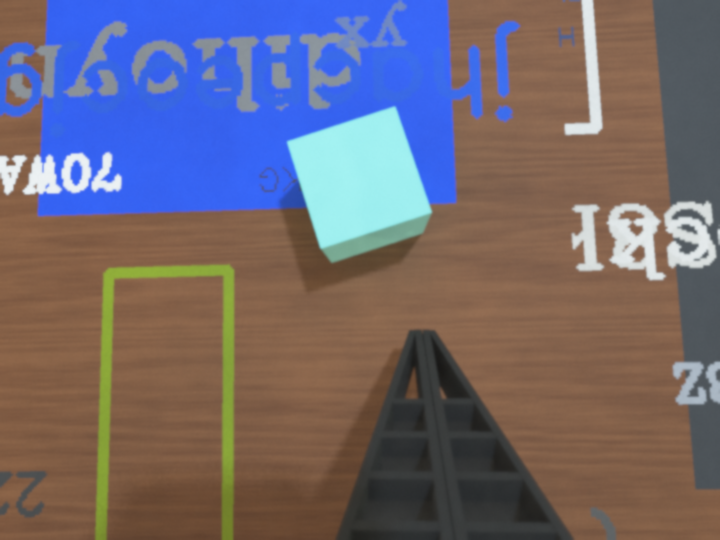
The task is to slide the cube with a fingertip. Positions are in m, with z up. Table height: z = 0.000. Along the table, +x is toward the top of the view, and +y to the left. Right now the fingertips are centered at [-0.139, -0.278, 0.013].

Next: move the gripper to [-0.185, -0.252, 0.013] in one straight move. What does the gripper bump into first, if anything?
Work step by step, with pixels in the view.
Path of the gripper's tip: [421, 346] to [316, 539]
Height above the table: 0.013 m to 0.013 m
Nothing is in the way.
Answer: Nothing
